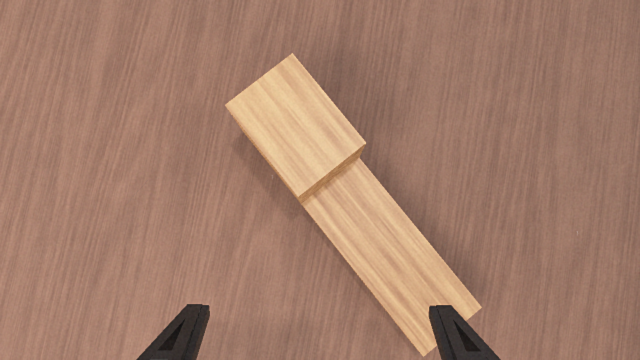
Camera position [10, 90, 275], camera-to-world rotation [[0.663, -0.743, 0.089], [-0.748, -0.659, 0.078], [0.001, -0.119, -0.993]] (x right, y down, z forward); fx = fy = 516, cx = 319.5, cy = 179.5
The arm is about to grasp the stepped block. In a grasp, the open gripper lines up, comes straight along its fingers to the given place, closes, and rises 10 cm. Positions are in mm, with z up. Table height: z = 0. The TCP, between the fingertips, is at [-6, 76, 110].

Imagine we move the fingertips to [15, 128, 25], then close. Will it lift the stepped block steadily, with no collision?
No

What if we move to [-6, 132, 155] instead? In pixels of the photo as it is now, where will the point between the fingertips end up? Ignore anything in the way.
[140, 173]

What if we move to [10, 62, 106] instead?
[386, 300]

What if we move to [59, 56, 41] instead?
[448, 210]

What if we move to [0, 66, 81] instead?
[351, 305]
